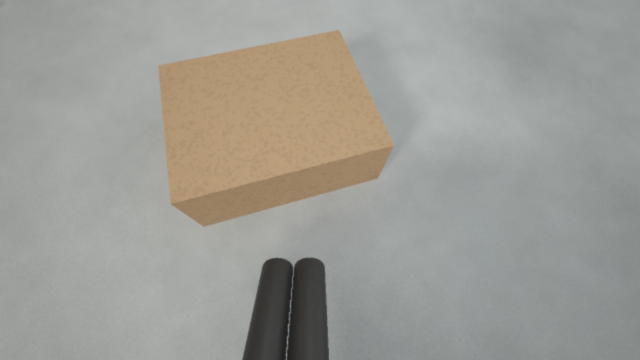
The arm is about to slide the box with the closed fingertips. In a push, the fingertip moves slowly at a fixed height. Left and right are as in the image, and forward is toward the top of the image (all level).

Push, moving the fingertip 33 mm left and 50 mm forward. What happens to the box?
It slides, and turns clockwise by about 30° (seen from above).
